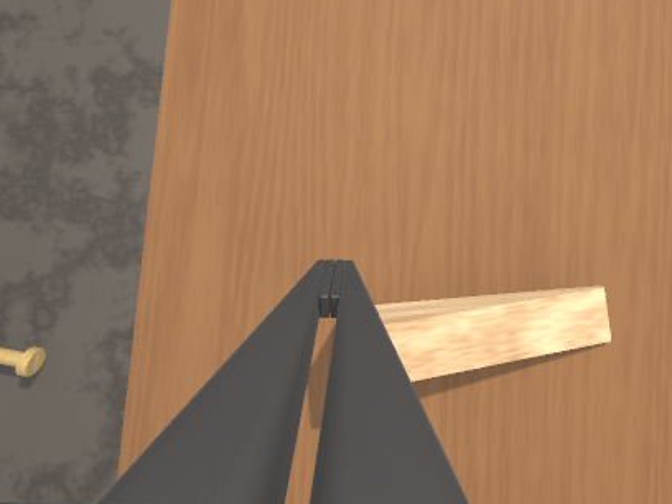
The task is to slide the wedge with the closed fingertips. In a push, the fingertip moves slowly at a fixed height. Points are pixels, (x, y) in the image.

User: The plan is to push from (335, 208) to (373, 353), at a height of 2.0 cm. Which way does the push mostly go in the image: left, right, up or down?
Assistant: down

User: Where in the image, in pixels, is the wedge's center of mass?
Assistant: (443, 334)

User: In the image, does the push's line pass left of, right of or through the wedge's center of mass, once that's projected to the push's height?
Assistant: Left of it

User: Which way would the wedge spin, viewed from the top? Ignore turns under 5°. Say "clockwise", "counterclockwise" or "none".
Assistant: counterclockwise
